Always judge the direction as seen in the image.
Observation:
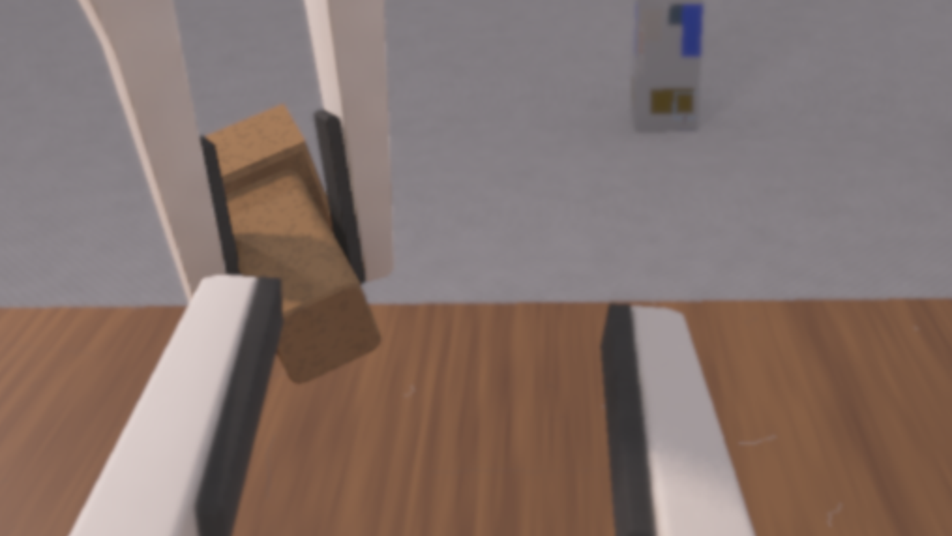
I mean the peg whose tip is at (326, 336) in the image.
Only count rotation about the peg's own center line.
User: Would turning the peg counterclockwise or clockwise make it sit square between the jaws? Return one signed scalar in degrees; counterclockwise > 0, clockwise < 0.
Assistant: -15
